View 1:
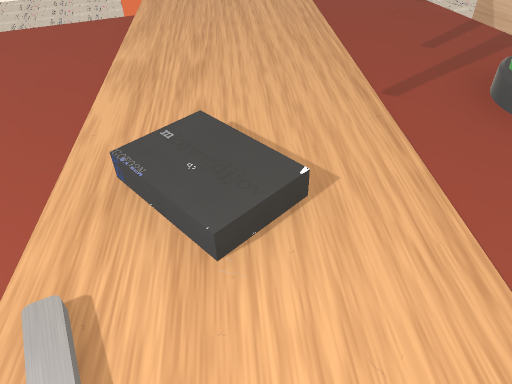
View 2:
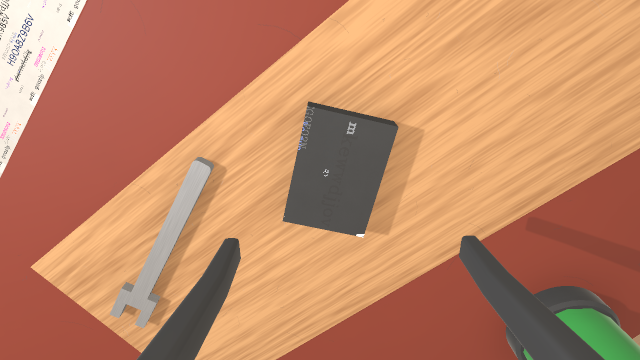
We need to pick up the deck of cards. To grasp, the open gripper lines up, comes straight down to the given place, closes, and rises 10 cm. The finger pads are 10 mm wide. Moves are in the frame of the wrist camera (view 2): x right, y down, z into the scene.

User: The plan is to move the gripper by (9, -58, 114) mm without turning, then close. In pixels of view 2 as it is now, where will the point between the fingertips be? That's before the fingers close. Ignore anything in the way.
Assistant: (349, 133)

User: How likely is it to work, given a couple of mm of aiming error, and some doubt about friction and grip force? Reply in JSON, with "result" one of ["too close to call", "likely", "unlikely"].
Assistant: {"result": "likely"}

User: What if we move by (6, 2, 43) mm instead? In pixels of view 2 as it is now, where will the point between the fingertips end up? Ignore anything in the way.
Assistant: (355, 236)

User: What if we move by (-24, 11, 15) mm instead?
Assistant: (289, 268)

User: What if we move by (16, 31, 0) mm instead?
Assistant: (393, 330)

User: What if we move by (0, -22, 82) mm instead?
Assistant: (338, 186)

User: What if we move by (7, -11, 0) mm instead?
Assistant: (369, 218)

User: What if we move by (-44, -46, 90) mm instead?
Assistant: (268, 148)

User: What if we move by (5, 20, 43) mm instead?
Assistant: (351, 271)

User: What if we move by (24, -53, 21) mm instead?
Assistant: (401, 117)
